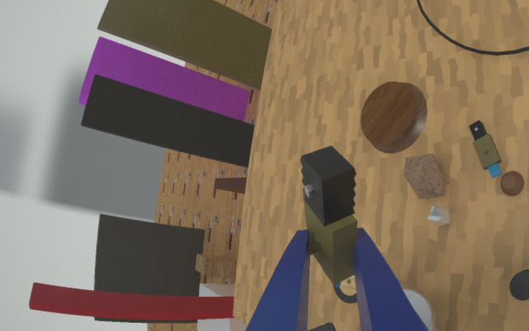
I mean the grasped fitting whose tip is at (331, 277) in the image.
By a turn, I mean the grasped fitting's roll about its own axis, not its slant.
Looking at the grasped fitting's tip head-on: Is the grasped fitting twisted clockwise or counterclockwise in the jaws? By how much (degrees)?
28 degrees clockwise

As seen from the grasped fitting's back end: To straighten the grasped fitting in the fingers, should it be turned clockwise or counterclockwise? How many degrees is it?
28 degrees clockwise

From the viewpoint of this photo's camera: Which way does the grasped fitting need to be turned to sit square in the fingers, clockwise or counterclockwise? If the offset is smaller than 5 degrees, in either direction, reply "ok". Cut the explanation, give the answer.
Clockwise

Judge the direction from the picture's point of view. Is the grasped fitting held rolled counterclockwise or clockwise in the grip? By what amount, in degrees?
28 degrees counterclockwise
